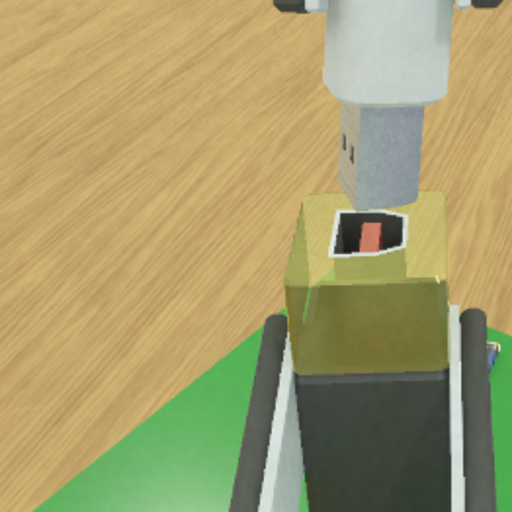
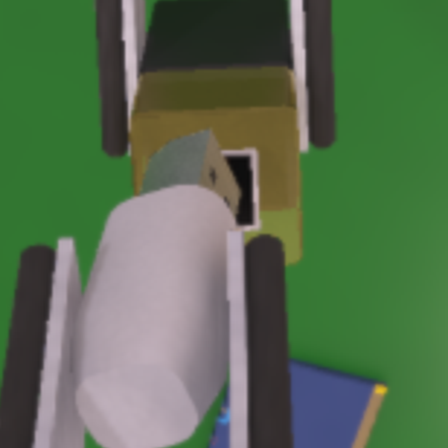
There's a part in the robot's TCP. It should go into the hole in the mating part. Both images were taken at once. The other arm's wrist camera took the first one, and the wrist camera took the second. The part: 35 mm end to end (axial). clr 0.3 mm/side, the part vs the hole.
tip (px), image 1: (378, 194)
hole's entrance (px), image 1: (369, 232)
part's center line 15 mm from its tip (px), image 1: (386, 64)
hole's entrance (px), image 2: (217, 191)
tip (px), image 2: (193, 168)
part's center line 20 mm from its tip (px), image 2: (164, 290)
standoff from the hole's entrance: 9.8 mm
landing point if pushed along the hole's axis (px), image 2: (196, 131)
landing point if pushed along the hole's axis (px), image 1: (382, 268)
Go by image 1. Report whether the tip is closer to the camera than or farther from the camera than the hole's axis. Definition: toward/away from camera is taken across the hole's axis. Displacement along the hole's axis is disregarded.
closer
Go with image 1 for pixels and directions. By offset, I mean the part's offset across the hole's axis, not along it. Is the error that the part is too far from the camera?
No
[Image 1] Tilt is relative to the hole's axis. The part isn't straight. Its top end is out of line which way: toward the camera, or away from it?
away
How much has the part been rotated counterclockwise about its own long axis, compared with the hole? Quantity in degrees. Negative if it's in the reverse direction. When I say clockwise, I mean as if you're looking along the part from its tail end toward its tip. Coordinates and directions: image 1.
18.9
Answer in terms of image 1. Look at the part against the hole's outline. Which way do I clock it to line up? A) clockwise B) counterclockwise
A
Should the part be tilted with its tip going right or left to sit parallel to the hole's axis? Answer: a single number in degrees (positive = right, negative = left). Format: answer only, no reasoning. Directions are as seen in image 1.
6.5
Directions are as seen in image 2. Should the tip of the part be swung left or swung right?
It should be swung left.
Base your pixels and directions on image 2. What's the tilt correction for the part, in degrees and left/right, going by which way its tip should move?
4.8° left
